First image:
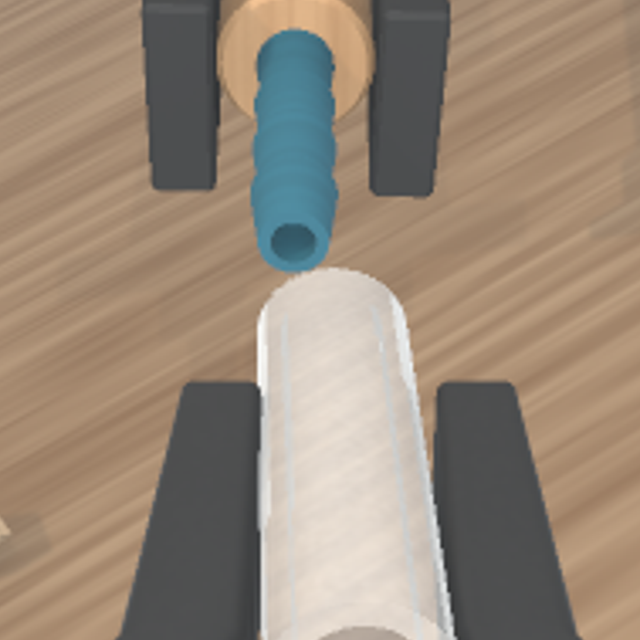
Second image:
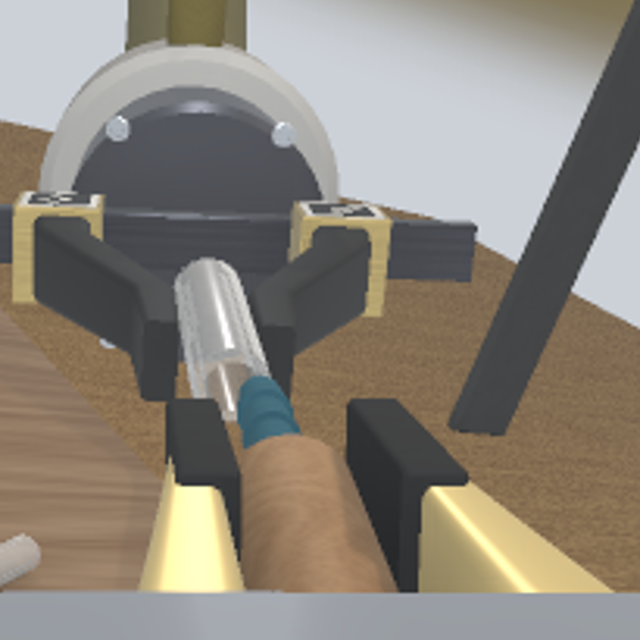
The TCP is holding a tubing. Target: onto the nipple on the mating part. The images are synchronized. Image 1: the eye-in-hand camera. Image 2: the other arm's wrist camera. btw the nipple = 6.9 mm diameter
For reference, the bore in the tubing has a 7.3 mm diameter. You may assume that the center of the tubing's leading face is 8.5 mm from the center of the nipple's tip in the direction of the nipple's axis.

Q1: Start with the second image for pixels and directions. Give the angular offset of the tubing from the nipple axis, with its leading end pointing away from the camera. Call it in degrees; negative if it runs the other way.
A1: 5
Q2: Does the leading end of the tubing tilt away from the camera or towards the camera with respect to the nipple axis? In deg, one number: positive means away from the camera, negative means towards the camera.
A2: 5
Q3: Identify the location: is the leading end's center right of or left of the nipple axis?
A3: left
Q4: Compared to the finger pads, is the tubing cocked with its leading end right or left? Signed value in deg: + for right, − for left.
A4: 3
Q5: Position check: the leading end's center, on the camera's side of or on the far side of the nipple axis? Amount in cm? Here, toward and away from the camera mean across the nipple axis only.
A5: far side, 0.1 cm
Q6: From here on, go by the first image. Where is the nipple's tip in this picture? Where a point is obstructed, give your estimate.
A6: (293, 242)
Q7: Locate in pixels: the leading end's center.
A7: (331, 332)
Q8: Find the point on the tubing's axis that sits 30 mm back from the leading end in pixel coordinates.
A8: (354, 603)
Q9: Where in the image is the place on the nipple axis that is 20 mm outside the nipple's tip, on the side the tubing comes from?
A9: (291, 407)
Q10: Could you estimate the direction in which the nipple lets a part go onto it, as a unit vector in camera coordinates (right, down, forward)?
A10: [-0.02, -0.65, 0.76]
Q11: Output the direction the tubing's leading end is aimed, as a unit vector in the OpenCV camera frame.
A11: [-0.05, -0.60, 0.80]
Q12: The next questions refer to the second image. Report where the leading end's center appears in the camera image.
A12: (231, 386)
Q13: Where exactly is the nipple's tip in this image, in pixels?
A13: (259, 395)
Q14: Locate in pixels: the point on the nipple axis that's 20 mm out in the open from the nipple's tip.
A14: (245, 344)
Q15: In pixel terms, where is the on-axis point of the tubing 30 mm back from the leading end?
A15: (210, 304)
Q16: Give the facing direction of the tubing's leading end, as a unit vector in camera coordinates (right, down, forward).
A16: [0.01, 0.41, -0.91]
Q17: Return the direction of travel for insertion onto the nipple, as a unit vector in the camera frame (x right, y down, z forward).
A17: [-0.02, 0.34, -0.94]
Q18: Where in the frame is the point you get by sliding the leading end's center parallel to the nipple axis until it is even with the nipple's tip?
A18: (236, 410)
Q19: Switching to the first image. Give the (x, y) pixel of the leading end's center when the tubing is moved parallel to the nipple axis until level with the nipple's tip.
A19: (330, 266)
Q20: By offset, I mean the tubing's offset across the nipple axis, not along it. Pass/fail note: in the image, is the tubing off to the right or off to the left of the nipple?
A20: Off to the right
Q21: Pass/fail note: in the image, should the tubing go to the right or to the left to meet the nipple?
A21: To the left
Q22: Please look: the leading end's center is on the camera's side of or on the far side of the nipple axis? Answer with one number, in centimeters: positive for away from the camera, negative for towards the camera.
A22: 0.2
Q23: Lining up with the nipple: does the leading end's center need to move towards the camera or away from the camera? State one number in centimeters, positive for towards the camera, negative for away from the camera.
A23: 0.2
